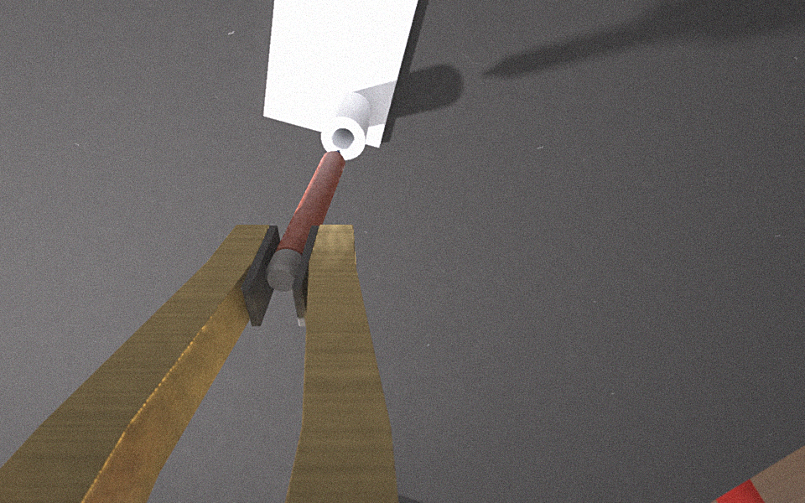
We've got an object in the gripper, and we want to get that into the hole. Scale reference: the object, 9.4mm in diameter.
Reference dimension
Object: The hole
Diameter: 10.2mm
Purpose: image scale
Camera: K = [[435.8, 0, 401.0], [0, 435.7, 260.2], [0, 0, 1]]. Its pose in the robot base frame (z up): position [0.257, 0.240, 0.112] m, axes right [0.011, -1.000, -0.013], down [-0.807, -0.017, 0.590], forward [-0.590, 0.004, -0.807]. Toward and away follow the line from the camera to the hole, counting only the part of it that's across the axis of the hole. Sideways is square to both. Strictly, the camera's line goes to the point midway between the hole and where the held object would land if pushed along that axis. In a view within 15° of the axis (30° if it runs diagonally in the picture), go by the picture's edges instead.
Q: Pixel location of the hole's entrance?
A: (343, 139)

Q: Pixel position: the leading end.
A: (338, 150)

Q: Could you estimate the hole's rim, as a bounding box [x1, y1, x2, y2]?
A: [332, 128, 354, 149]

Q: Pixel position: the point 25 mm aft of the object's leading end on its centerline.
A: (327, 175)

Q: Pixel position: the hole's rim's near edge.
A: (346, 128)

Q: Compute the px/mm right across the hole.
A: 2.2

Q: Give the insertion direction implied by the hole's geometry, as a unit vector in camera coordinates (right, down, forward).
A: [0.01, -0.59, 0.81]

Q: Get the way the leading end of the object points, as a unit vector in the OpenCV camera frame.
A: [0.05, -0.59, 0.81]

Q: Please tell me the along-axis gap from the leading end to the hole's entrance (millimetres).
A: 15.9

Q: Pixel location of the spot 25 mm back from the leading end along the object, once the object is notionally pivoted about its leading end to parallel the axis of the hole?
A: (330, 176)

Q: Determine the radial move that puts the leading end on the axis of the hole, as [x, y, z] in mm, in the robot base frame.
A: [-0.9, 0.0, 0.0]

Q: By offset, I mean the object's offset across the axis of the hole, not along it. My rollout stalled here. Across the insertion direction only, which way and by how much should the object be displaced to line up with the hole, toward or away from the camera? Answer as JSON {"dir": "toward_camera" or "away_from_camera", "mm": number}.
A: {"dir": "away_from_camera", "mm": 0.8}

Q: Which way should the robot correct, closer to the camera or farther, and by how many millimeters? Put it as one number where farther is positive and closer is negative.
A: +0.8 mm

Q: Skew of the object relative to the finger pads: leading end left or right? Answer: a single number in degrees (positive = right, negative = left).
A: 3

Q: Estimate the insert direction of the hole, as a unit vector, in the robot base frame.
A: [0.00, 0.00, -1.00]

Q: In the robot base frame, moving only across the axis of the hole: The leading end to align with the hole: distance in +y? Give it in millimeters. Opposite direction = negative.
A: 0.0

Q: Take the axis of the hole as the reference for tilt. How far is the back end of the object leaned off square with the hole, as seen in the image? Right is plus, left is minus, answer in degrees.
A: -2°

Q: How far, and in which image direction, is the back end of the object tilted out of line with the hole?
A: 2° to the left

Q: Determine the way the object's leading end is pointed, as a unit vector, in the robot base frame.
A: [0.00, -0.04, -1.00]
